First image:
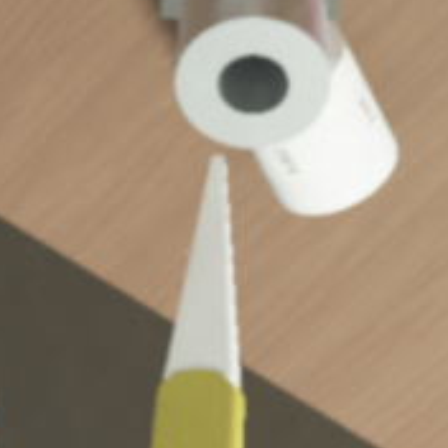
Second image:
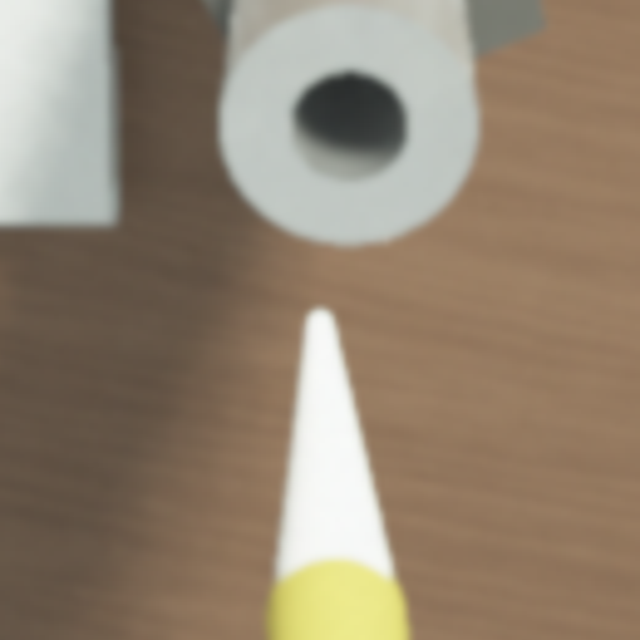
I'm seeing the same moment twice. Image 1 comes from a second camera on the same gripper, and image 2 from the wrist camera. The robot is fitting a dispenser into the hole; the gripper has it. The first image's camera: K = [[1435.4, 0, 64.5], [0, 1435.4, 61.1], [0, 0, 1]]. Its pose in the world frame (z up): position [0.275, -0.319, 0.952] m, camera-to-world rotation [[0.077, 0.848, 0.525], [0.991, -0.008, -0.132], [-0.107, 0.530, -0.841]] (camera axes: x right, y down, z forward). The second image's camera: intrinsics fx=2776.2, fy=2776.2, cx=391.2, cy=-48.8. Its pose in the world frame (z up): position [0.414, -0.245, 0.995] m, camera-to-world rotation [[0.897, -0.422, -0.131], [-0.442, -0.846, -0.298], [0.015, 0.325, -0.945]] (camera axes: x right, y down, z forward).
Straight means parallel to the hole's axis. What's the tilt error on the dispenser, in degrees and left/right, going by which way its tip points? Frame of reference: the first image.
2° right
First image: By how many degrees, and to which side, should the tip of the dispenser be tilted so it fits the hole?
2° to the left
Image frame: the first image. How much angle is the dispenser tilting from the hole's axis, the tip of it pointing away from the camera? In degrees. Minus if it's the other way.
-1
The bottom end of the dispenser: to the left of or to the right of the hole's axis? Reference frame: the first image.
left
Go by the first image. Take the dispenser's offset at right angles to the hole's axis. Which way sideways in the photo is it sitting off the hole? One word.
left
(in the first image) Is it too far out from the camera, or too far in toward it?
Too far in toward the camera, 4 mm.
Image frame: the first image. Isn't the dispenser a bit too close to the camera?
Yes
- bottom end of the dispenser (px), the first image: (218,160)
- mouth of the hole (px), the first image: (253,84)
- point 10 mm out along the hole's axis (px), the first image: (253,129)
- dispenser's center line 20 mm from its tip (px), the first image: (209,278)
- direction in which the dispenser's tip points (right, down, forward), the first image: [0.13, -0.55, 0.82]
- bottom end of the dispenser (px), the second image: (319,322)
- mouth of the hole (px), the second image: (349,126)
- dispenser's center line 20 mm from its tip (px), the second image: (327,467)
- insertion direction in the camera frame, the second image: [-0.02, -0.33, 0.95]
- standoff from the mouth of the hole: 23 mm
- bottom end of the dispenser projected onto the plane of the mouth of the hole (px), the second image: (322,192)
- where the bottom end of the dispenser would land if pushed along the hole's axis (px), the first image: (221,56)
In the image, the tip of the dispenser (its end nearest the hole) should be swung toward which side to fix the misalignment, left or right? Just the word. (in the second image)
right
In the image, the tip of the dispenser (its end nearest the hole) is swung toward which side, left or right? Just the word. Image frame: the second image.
left
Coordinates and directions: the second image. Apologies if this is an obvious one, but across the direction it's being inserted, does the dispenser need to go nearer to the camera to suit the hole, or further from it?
nearer
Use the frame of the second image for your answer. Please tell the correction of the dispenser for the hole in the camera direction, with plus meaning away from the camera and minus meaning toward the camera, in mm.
-6 mm
